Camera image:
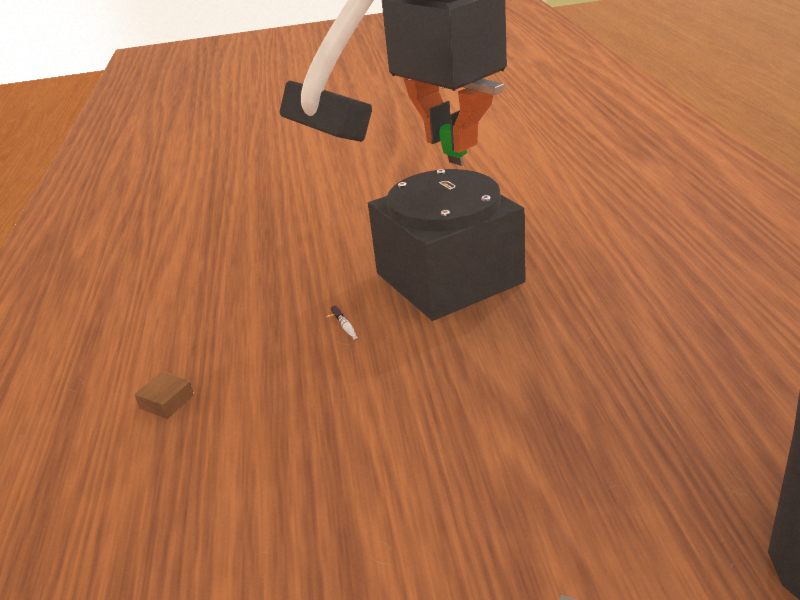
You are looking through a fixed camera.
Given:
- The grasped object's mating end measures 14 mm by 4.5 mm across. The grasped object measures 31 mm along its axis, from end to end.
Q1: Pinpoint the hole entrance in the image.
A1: (448, 184)
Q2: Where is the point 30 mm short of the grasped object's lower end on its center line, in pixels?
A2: (450, 129)
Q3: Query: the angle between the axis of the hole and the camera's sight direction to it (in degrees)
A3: 65°
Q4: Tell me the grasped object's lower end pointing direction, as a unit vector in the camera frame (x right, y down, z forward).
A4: [0.23, 0.77, 0.60]
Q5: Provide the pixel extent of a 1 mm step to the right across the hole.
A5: 1.3
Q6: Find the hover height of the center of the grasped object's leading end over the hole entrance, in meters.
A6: 0.0154 m
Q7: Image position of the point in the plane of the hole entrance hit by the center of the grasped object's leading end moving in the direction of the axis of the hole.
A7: (458, 180)
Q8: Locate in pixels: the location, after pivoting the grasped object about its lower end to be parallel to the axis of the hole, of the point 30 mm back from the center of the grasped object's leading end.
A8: (455, 127)
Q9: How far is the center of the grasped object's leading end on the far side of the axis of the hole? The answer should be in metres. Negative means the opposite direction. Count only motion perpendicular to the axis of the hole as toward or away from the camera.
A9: 0.0056
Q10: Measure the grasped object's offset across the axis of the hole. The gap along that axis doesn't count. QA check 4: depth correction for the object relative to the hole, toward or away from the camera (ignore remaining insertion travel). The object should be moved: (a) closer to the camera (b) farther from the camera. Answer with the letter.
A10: a
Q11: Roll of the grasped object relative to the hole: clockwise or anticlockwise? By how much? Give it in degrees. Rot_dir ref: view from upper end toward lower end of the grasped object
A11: anticlockwise, 12°
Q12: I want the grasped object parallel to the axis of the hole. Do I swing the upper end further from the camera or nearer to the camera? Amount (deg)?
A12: further, 5°
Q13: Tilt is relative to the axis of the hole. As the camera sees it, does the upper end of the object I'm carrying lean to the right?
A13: No
